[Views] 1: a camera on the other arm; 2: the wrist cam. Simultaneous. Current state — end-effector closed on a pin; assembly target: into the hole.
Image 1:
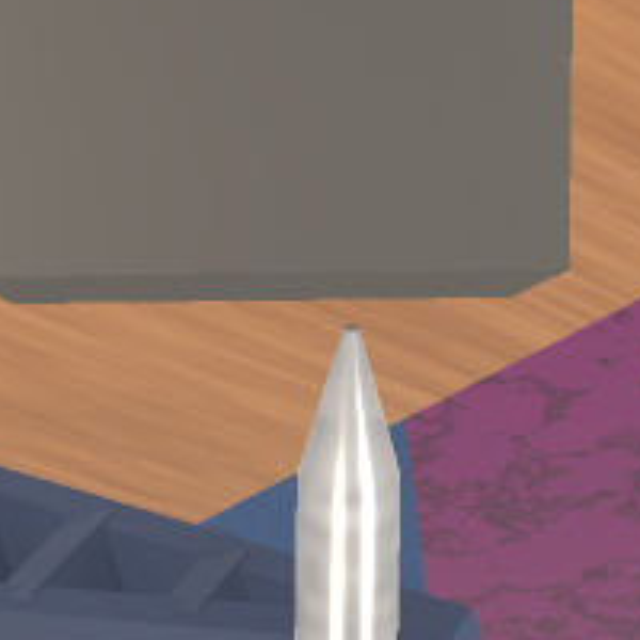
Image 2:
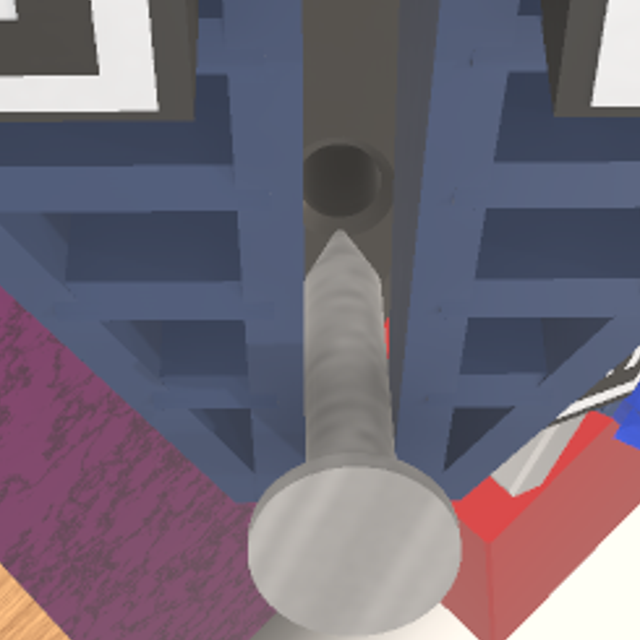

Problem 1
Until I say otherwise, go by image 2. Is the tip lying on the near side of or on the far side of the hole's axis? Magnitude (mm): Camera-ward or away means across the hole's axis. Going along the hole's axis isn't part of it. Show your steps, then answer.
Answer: Image 2: tip at (339, 234), hole at (339, 188)
Image 1: tip at (351, 328), hole at (320, 247)
Let g be the gap along the axis, d the offset away from image 2's camera, and s the offset to the right in image 2
s ≈ -0.1 mm
In image 2 it looks 2.6 mm out along the axis: 0.47 g + 0.88 d = 2.6
In image 1 it looks 3.0 mm out along the axis: 0.93 g + 0.15 d + 0.34 s = 3.0
Solving: g = 3.0 mm, d = 1.3 mm
=> Far side, 1.3 mm

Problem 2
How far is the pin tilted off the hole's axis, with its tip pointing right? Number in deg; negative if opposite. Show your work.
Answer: Tip at (339, 234)
20 mm back along its center line: (349, 442)
If it were straight, that would be at (346, 448)
The difference has a component of 2.9 px right
At about 22.05 px/mm, that's 2.9 / 22.05 = 0.1 mm
Its back end leans asin(0.1 / 20) = 0° that way
=> 0

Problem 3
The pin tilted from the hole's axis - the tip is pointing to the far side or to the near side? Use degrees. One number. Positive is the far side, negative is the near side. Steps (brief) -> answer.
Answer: If it were straight, the pin would be seen about 29° from end-on
It's seen about 28° from end-on
Its back end leans 29 - 28 = 1° to the near side, so its tip points to the far side
=> 1
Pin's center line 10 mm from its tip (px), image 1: (347, 570)
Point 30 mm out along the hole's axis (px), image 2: (350, 520)
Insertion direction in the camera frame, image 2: [0.01, -0.50, 0.87]
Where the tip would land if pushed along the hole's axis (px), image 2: (339, 208)
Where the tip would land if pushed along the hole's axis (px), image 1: (351, 252)

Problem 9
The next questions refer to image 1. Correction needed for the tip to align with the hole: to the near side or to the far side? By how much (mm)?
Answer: Far side, 0.5 mm
